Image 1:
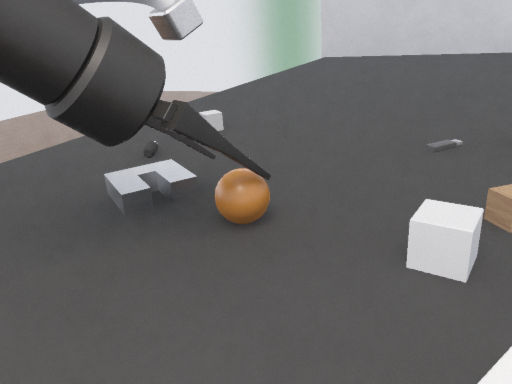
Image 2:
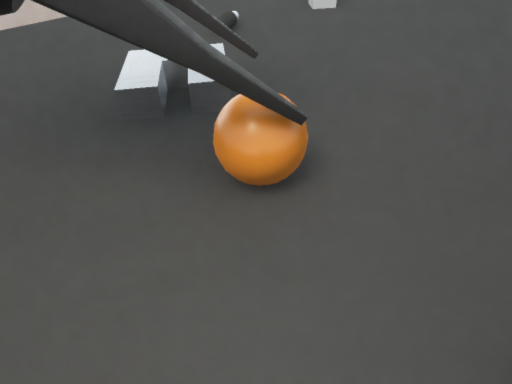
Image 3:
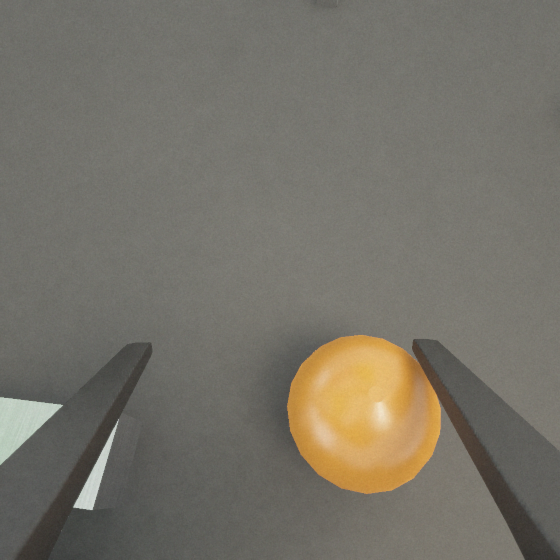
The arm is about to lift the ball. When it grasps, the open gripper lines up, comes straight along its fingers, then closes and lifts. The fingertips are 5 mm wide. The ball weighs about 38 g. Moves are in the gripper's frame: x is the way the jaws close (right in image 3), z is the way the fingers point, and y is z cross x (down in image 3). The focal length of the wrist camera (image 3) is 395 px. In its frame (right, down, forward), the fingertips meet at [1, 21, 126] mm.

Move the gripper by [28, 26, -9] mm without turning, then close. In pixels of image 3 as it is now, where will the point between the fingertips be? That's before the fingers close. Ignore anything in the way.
[368, 427]

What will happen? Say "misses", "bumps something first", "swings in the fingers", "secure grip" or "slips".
secure grip

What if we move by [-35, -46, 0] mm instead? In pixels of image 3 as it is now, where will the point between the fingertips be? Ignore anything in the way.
[153, 203]

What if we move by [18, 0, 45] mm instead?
[324, 288]

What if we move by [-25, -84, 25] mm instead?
[194, 58]
